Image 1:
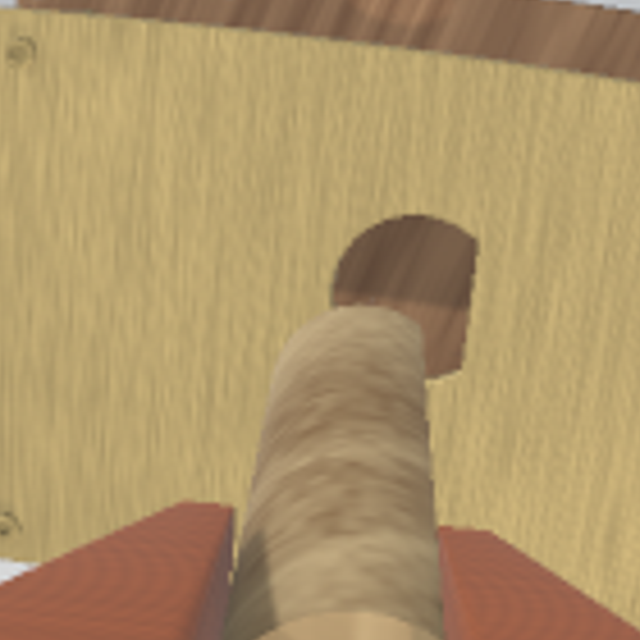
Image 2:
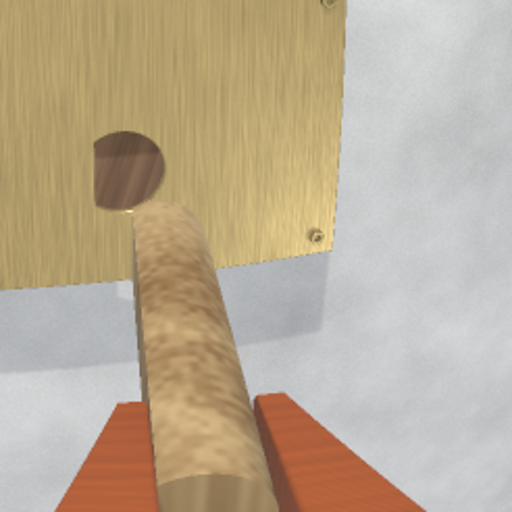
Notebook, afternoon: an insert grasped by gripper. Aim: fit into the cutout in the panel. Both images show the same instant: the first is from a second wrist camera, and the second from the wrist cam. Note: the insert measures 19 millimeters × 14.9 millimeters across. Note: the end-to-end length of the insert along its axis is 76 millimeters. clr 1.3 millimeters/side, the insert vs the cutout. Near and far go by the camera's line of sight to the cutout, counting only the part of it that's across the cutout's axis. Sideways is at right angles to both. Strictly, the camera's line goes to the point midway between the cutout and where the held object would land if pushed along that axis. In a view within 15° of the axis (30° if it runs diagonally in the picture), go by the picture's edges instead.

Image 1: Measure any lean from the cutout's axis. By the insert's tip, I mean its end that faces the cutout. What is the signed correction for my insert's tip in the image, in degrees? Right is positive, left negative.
7.9°

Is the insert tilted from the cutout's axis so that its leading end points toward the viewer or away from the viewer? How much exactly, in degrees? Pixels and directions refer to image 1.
5.2° away

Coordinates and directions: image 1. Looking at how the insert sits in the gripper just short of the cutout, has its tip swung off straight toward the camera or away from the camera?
Its tip has swung 5.2° away from the camera.

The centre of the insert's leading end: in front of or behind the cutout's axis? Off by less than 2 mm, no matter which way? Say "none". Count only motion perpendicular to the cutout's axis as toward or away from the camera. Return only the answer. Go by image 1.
none

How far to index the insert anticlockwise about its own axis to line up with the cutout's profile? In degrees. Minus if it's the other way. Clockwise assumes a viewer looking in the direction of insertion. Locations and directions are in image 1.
0.0
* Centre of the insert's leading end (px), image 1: (361, 392)
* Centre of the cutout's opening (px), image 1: (416, 299)
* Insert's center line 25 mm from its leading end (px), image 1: (358, 474)
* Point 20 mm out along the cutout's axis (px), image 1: (390, 345)
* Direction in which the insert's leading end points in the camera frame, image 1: [-0.02, -0.46, 0.89]
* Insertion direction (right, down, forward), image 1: [0.15, -0.46, 0.87]
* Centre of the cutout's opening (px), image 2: (122, 172)
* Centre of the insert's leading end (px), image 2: (158, 241)
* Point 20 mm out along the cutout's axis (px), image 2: (139, 205)
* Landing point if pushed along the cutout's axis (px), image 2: (123, 173)
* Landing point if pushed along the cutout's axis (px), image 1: (414, 297)
